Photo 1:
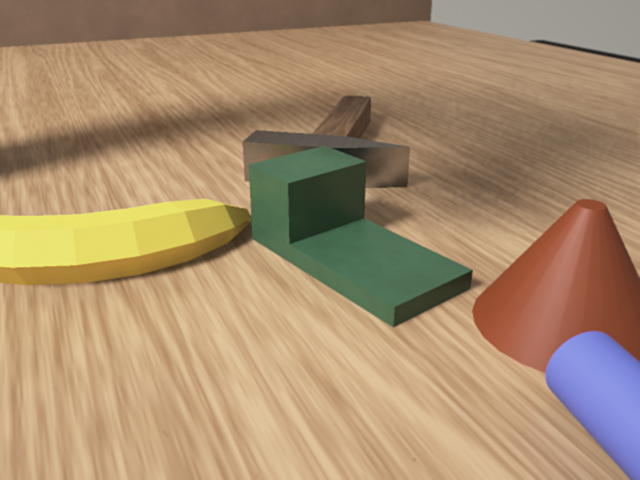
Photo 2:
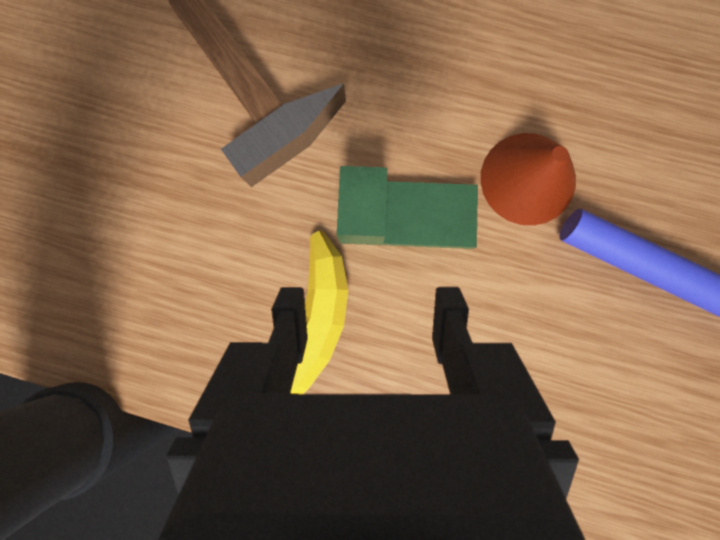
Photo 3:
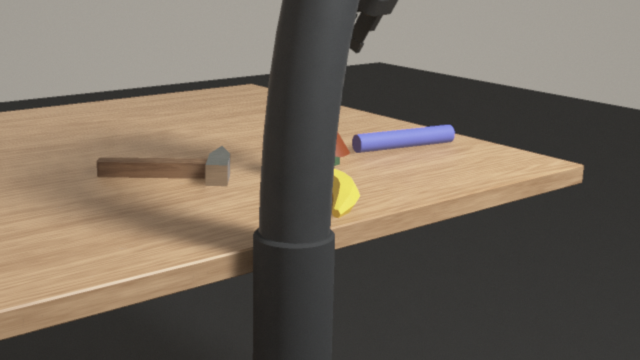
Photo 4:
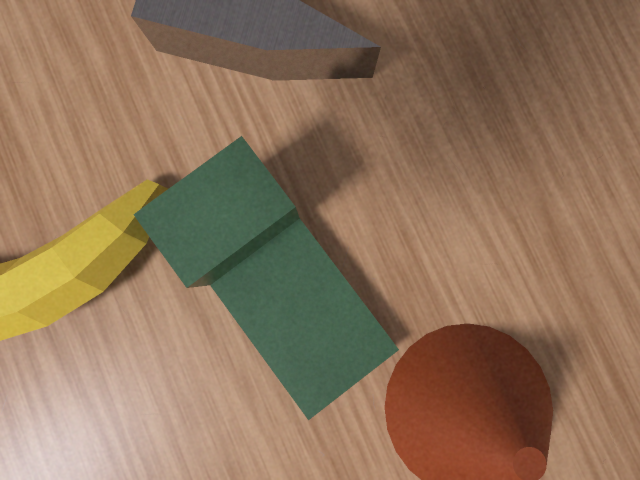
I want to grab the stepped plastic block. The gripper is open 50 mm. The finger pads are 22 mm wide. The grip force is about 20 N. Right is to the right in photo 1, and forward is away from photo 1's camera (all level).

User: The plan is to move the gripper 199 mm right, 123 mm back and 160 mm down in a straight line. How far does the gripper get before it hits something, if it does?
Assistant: About 267 mm
